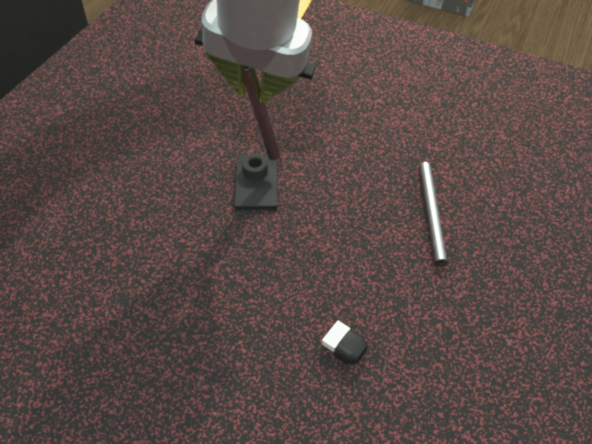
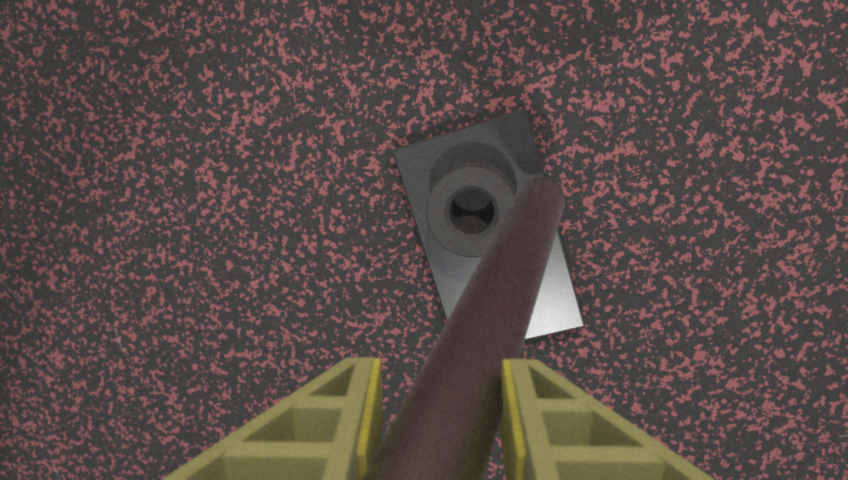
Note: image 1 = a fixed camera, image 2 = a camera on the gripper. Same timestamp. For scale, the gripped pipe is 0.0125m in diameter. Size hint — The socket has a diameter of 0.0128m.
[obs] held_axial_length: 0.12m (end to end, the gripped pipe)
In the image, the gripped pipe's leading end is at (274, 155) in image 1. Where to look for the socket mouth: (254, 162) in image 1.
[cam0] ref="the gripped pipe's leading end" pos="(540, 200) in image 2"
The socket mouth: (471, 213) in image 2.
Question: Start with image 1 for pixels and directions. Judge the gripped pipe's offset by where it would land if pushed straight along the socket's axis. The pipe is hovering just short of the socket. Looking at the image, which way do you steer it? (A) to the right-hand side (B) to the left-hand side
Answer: B
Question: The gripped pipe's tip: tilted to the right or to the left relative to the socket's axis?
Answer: Right
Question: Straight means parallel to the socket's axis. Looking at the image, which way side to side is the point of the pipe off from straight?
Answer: Right
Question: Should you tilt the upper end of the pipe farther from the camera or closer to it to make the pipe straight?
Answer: farther
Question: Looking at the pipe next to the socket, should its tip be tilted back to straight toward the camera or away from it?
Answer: Its tip should be tilted back toward the camera.
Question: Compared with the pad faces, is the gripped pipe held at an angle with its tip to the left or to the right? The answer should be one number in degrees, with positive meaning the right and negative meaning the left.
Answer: 15.7
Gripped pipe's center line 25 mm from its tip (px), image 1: (269, 138)
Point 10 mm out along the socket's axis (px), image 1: (254, 155)
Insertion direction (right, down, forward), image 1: [-0.02, 0.63, 0.78]
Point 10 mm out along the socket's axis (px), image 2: (468, 220)
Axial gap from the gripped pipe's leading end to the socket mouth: 9 mm
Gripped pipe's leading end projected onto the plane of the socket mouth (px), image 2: (539, 194)
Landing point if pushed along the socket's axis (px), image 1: (274, 162)
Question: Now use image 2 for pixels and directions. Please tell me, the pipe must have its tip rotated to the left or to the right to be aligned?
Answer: To the left.
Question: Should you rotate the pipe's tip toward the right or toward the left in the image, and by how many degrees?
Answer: Toward the left, 8.3°
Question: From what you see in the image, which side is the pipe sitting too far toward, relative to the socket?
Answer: The right
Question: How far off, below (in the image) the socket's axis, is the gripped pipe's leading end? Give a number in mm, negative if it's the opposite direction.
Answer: -6
